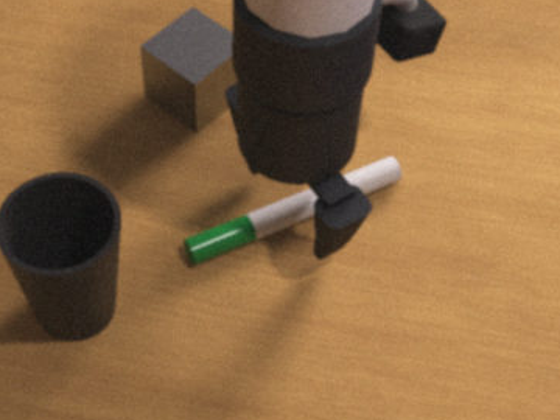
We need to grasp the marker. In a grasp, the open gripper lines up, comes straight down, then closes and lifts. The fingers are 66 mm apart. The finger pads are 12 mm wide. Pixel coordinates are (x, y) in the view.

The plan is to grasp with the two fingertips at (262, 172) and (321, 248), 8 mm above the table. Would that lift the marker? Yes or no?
Yes
